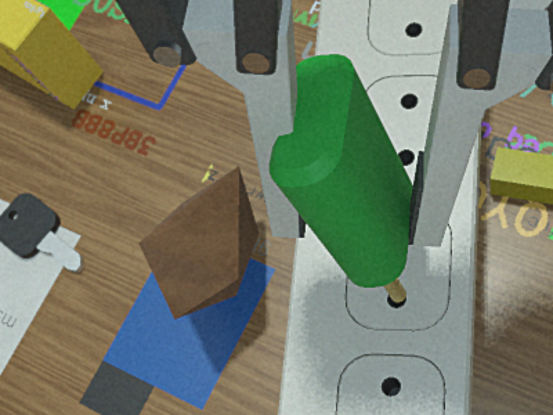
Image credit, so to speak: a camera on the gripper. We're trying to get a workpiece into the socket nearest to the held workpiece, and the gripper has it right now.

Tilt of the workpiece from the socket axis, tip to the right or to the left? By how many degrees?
right, 8 deg

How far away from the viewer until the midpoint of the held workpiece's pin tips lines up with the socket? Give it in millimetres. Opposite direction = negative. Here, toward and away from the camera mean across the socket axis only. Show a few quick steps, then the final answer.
Tip at (402, 264), socket at (398, 267)
Gap along the axis ≈ 9.8 mm
Pushed straight in, it lands at (406, 276)
Its miss has a component of 10.8 px toward the viewer
Scale that way ≈ 3.28 px/mm
Offset = 10.8 / 3.28 = 3.3 mm
=> +3.3

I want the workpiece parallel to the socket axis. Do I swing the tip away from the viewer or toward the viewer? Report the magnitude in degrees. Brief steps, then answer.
Tip at (402, 264)
50 mm back along its center line: (332, 151)
If it were straight, that would be at (377, 183)
The difference has a component of 49.6 px away from the viewer
At about 4.24 px/mm, that's 49.6 / 4.24 = 11.7 mm
Its rear end leans asin(11.7 / 50) = 14° that way, so its tip points toward the viewer
=> away, 14 deg

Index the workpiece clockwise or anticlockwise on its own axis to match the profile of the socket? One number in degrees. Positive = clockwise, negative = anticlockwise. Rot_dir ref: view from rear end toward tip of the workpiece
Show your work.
Across its tip, its midline runs from (395, 265) to (410, 264)
Matched to the socket, that would run from (395, 265) to (410, 264)
So it's rolled about 0°
=> 0

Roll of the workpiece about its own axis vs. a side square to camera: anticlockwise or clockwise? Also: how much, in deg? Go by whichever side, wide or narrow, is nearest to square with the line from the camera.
clockwise, 32 deg

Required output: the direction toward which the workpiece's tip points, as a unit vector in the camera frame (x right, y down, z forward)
[0.34, 0.42, 0.84]
